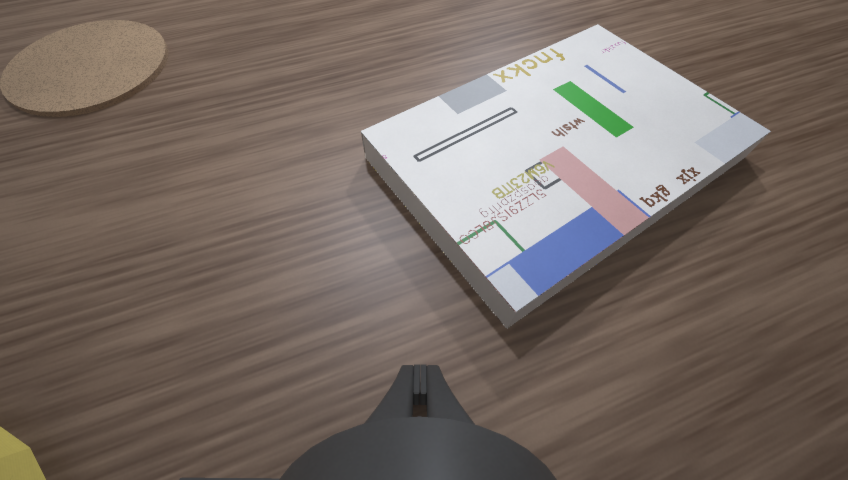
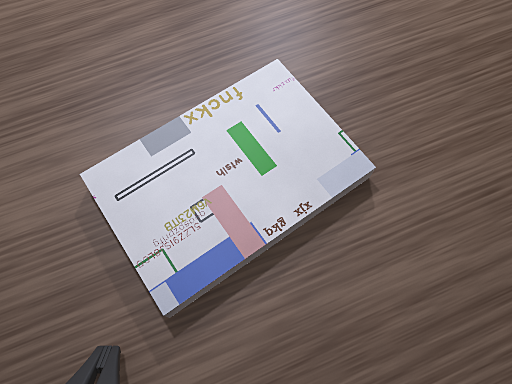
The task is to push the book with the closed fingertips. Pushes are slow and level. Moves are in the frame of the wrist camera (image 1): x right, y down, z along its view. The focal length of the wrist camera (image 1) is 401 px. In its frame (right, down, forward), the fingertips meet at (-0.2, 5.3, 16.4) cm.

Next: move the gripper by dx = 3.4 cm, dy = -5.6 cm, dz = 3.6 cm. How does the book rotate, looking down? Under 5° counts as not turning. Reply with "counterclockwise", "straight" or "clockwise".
straight

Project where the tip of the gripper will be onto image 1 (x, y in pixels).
(489, 233)
